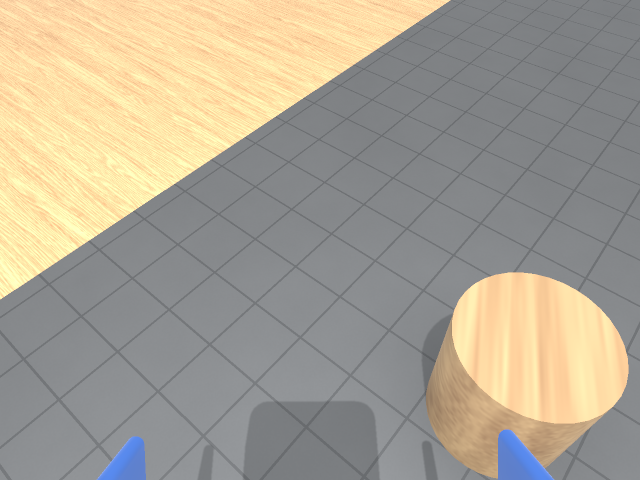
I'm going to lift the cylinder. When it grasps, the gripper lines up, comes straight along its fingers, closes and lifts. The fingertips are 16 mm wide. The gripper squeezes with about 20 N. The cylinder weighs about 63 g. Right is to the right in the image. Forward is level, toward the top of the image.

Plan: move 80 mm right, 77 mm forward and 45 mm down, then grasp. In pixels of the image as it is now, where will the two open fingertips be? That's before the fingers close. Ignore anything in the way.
(444, 287) and (634, 283)

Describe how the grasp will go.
A finger hits the cylinder on the way in.
